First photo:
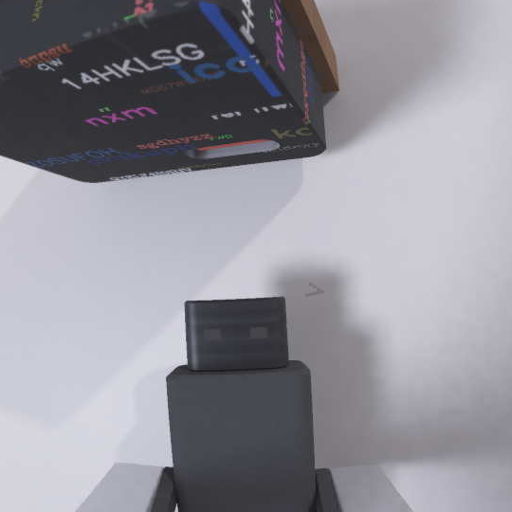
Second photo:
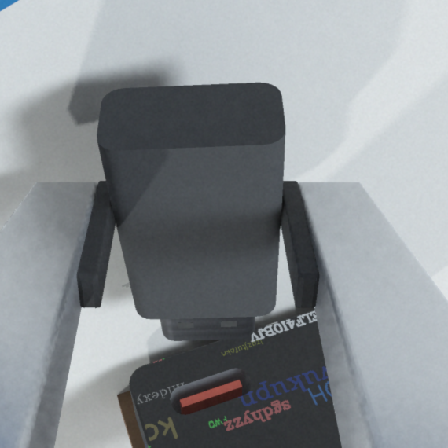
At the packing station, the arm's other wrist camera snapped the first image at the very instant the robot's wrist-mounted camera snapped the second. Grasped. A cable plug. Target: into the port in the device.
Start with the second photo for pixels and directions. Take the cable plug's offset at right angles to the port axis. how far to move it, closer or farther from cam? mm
farther, 0.7 mm
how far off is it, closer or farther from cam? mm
closer, 0.7 mm
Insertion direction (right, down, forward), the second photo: [0.03, 0.66, 0.75]
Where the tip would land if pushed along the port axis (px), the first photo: x=231, y=148
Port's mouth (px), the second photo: x=211, y=391
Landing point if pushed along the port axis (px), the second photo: x=210, y=394
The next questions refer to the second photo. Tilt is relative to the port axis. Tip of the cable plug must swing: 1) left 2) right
1
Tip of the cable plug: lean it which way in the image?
Left
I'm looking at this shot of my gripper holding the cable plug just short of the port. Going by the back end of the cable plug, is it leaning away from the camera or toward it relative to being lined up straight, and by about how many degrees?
Toward the camera, 2°
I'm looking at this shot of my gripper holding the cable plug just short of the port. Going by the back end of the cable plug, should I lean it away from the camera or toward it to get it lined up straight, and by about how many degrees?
Away from the camera, 2°
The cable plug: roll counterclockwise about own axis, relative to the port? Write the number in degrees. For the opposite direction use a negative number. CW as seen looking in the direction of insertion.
-20
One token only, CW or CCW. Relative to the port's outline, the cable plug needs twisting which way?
CCW
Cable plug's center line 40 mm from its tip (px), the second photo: x=191, y=123
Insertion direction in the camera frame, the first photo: [-0.03, -0.97, 0.25]
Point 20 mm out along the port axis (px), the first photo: x=233, y=290
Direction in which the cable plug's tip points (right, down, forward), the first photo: [-0.05, -0.96, 0.28]
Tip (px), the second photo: x=208, y=326
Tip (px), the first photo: x=234, y=299
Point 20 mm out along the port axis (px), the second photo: x=209, y=327
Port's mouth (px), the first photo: x=230, y=149
